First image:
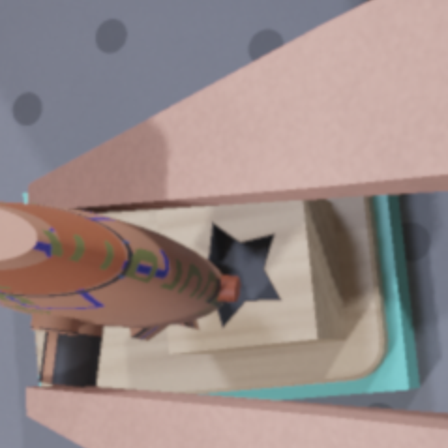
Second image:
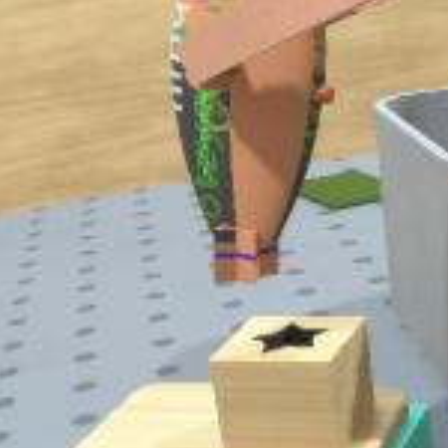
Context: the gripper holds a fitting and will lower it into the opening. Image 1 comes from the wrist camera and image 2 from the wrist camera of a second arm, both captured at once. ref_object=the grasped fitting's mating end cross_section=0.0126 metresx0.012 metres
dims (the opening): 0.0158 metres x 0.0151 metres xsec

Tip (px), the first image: (168, 299)
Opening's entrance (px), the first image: (234, 272)
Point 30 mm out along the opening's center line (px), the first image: (161, 258)
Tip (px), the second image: (243, 274)
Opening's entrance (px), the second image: (289, 337)
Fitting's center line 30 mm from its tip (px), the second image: (244, 113)
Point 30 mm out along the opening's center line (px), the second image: (270, 183)
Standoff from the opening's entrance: 13.9 mm
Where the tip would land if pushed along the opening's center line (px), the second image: (253, 345)
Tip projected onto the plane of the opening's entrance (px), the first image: (201, 303)
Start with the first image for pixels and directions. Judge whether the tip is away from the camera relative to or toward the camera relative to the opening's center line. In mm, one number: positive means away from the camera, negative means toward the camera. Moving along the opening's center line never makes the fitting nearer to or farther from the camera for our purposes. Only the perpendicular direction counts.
4.5
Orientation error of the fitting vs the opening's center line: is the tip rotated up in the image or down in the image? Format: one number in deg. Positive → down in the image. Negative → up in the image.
3.4
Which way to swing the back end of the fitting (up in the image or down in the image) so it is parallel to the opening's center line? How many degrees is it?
Down, 3.4°
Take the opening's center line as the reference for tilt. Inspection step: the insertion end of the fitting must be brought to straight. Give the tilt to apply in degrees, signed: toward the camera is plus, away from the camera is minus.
6.4°
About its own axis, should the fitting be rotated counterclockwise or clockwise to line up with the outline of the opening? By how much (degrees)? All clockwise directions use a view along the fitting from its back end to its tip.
Counterclockwise, 12.2°
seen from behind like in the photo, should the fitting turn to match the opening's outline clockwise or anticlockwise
anticlockwise
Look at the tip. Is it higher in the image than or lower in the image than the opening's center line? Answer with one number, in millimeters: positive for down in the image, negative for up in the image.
5.5
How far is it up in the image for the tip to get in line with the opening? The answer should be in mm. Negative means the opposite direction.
5.5
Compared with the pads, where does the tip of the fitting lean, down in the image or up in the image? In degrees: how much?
Down, 4.8°
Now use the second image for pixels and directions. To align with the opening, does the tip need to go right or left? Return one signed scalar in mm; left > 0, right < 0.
-6.9
